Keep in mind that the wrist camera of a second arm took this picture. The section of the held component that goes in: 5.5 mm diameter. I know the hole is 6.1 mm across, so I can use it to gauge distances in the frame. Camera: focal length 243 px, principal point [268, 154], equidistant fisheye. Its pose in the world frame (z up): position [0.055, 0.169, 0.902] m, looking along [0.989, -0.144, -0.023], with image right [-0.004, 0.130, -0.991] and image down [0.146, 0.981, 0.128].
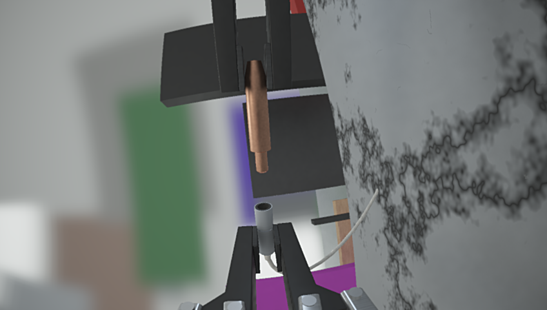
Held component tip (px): [262, 171]
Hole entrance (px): [263, 206]
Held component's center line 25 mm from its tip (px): [258, 119]
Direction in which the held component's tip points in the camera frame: [0.07, 0.95, 0.30]
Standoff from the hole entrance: 0.0187 m
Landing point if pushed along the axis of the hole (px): [265, 205]
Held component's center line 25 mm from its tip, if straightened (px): [258, 119]
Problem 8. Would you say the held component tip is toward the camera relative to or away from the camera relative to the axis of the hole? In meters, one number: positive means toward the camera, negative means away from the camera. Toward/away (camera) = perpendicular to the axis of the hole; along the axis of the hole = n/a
-0.0007
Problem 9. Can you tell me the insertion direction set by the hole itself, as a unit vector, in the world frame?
[0.44, 0.90, 0.05]
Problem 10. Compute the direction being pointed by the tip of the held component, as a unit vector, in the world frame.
[0.44, 0.90, 0.05]
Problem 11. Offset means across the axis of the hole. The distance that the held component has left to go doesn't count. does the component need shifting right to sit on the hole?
no
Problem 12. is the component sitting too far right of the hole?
yes
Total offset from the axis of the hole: 0.0012 m
